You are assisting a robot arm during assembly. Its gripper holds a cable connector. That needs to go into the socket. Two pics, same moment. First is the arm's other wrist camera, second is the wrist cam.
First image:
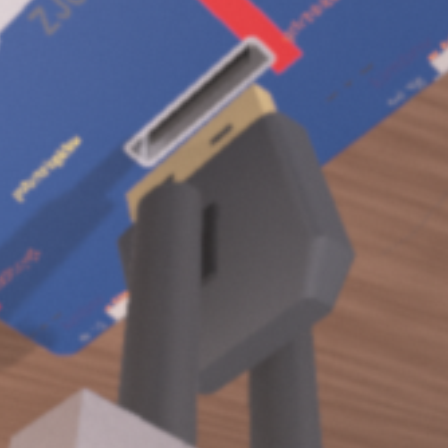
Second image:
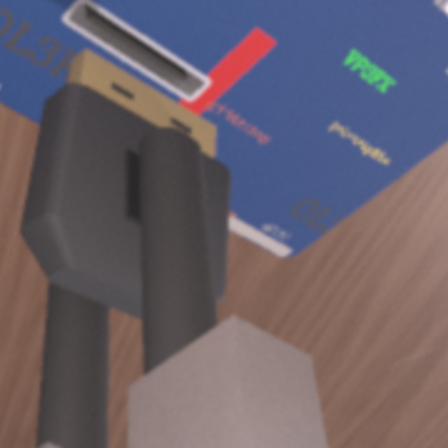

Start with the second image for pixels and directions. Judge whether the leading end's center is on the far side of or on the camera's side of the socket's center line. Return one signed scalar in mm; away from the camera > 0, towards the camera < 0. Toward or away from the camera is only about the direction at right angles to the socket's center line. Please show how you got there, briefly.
The second image: leading end at [147, 93], socket at [139, 51]
The first image: leading end at [195, 144], socket at [197, 104]
Let g be the gap along the axis, d the offset away from the second image's camera, and s the offset to the right in the second image
s ≈ 0.1 mm
In the second image it looks 7.4 mm out along the axis: 0.59 g + 0.81 d = 7.4
In the first image it looks -0.1 mm across the axis (right is positive): 1.0 d - 0.1 s = -0.1
Solving: g = 12.7 mm, d = -0.1 mm
Answer: -0.1
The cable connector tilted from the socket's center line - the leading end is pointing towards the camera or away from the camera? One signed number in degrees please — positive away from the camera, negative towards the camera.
-13
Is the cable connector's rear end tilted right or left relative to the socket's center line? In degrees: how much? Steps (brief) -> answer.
Leading end at [147, 93]
30 mm back along its center line: [129, 243]
If it were straight, that would be at [168, 215]
The difference has a component of 44.3 px left
At about 6.46 px/mm, that's 44.3 / 6.46 = 6.9 mm
Its rear end leans asin(6.9 / 30) = 13° that way, so its leading end points right
Answer: left, 13 degrees
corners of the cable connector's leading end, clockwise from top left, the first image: [125, 193], [252, 81], [269, 93], [143, 201]
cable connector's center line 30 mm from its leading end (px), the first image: [238, 291]
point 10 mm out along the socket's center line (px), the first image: [196, 136]
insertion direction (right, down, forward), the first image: [0.00, -0.64, 0.77]
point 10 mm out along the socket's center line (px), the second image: [145, 84]
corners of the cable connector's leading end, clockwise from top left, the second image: [71, 58], [86, 47], [217, 125], [201, 134]
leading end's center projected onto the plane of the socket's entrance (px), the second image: [139, 51]
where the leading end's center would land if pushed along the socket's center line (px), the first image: [196, 104]
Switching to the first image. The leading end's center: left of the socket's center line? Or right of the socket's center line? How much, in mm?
left, 0.1 mm
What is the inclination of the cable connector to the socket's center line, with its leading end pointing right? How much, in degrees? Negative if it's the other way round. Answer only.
-13
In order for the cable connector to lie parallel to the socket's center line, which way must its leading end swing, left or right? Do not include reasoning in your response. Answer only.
right
